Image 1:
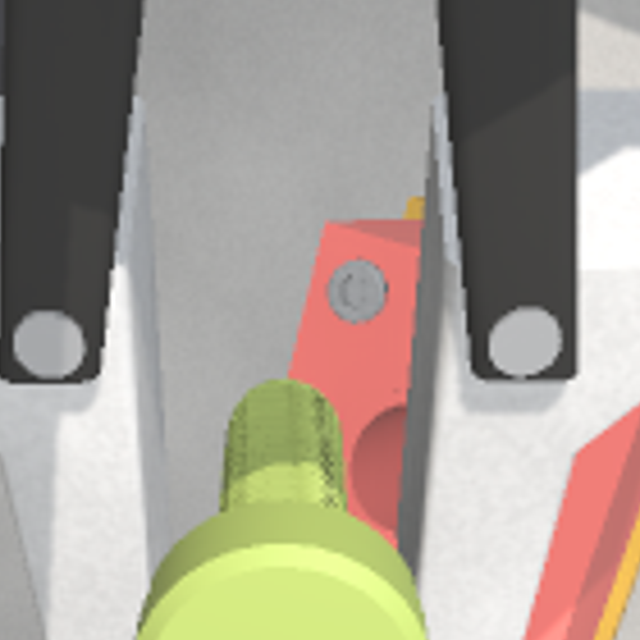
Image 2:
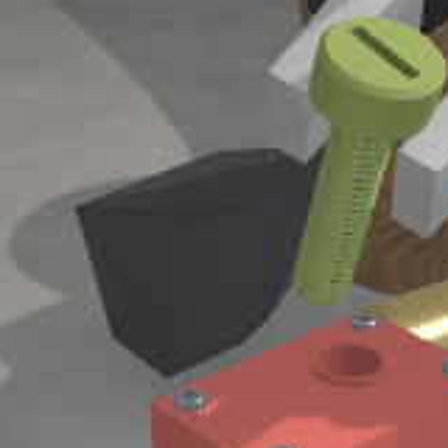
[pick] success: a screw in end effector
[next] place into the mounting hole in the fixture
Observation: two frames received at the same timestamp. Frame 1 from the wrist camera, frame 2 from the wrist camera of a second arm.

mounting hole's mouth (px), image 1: [410, 470]
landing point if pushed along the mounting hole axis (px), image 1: [320, 422]
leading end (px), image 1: [284, 435]
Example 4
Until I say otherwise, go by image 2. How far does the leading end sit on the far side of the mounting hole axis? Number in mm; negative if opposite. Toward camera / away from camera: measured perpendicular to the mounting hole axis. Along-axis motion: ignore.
9.1
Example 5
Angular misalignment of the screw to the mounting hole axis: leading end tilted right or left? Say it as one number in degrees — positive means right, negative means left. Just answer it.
-9.9
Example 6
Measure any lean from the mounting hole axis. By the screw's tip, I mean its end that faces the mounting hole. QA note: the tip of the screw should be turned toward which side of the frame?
Right
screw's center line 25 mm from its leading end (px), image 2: [344, 197]
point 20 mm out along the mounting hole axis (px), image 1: [357, 497]
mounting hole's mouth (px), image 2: [349, 360]
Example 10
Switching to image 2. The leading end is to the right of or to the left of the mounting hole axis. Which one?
left
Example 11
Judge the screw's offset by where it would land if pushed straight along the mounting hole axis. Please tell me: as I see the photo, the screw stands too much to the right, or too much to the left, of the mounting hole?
Too much to the left
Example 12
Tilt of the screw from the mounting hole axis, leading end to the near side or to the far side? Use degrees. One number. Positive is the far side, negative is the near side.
19.7
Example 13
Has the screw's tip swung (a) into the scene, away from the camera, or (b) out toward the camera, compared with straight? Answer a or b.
a
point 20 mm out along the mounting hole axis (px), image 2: [353, 272]
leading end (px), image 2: [320, 286]
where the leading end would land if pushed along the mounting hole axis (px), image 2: [318, 338]
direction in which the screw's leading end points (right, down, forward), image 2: [-0.17, 0.65, 0.74]
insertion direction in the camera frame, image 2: [-0.02, 0.88, 0.48]
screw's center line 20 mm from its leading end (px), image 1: [283, 506]
